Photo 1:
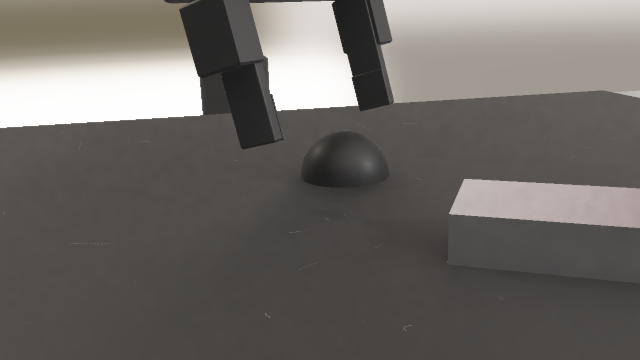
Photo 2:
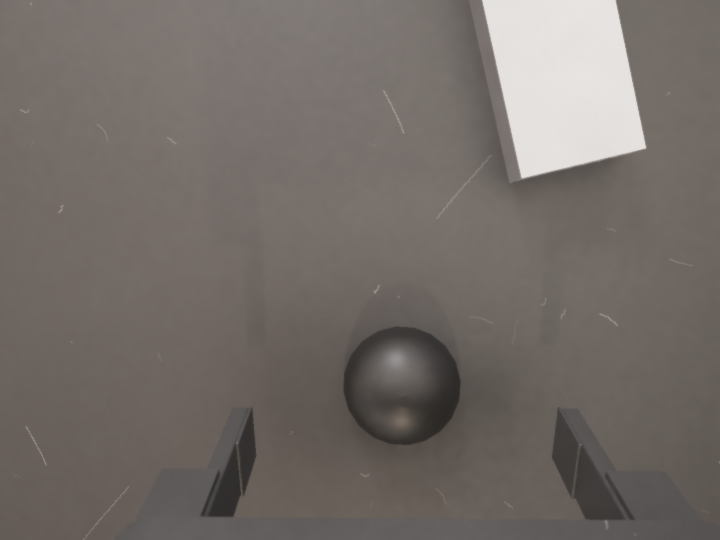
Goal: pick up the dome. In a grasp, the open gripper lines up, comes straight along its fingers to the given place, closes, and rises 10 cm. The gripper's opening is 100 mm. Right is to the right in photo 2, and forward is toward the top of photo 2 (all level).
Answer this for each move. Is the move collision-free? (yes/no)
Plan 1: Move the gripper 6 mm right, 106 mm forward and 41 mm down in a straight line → no
